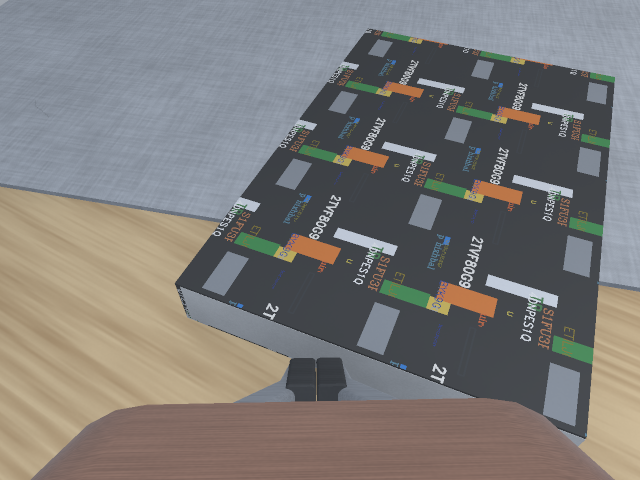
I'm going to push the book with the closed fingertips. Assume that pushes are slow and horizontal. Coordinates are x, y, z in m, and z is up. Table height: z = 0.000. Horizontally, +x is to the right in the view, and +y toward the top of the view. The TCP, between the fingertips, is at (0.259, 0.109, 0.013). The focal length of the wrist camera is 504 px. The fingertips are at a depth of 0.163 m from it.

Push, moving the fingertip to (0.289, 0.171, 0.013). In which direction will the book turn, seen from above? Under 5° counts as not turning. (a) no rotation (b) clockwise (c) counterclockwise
a

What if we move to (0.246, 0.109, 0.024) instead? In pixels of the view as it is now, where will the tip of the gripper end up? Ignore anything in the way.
(276, 381)
